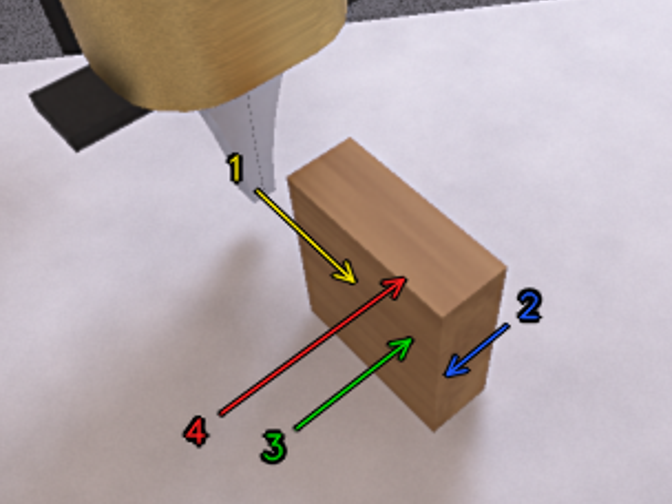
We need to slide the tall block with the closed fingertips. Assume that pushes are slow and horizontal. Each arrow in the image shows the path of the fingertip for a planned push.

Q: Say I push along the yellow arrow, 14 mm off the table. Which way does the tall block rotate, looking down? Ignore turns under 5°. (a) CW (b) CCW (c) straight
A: c
